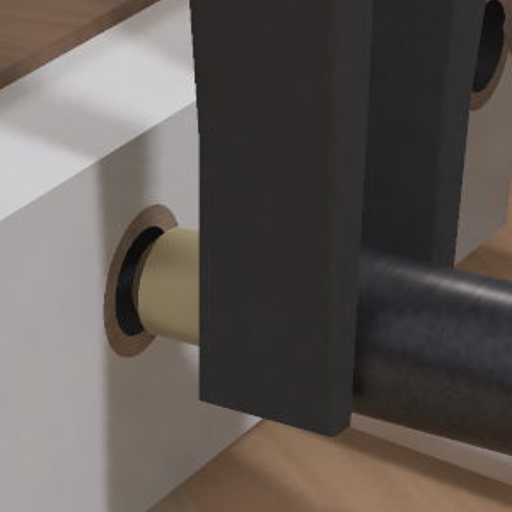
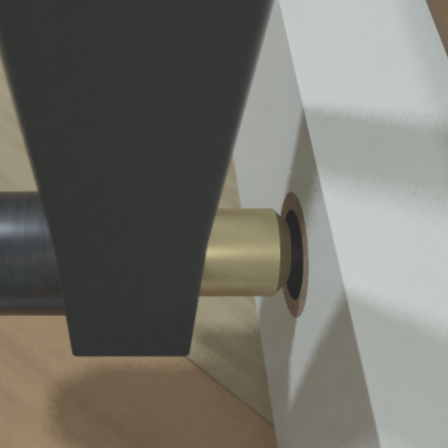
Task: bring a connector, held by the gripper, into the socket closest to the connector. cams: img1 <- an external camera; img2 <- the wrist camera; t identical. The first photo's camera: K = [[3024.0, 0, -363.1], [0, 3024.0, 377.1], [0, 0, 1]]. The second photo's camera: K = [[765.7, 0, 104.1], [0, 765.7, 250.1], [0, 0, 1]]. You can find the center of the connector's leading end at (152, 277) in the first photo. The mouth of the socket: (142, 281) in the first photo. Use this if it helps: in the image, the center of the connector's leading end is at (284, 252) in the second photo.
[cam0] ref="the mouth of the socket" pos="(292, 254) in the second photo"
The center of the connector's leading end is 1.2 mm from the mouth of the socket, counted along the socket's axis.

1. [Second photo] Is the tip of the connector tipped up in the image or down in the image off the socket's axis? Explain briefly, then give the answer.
Tip at (284, 252)
30 mm back along its center line: (62, 253)
If it were straight, that would be at (62, 261)
The difference has a component of 7.8 px up in the image
At about 7.38 px/mm, that's 7.8 / 7.38 = 1.1 mm
Its rear end leans asin(1.1 / 30) = 2° that way, so its tip points down in the image
=> down
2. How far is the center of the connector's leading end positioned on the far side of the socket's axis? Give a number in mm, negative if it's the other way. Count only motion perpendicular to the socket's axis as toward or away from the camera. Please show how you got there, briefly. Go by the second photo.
The second photo: tip at (284, 252), socket at (292, 254)
The first photo: tip at (152, 277), socket at (142, 281)
Let g be the gap along the axis, d the offset away from the second photo's camera, and s the offset downward in the second photo
s ≈ -0.4 mm
In the second photo it looks 1.0 mm out along the axis: 0.97 g + 0.22 d = 1.0
In the first photo it looks -0.7 mm across the axis (down is positive): 0.99 d + 0.11 s = -0.7
Solving: g = 1.2 mm, d = -0.7 mm
=> -0.7
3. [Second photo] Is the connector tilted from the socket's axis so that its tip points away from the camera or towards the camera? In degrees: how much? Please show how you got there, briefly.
Tip at (284, 252)
30 mm back along its center line: (62, 253)
If it were straight, that would be at (62, 261)
The difference has a component of 0.3 px away from the camera
At about 0.52 px/mm, that's 0.3 / 0.52 = 0.6 mm
Its rear end leans asin(0.6 / 30) = 1° that way, so its tip points towards the camera
=> towards, 1°
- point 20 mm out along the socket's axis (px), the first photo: (312, 321)
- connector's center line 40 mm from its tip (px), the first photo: (498, 365)
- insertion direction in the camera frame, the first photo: [-0.79, -0.23, 0.57]
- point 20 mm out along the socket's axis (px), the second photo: (145, 260)
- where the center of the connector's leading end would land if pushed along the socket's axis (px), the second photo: (293, 251)
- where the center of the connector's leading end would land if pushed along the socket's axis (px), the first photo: (143, 274)
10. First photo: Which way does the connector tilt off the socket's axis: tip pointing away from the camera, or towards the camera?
away
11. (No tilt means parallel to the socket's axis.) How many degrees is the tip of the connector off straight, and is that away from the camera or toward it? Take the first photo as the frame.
2°, away from the camera
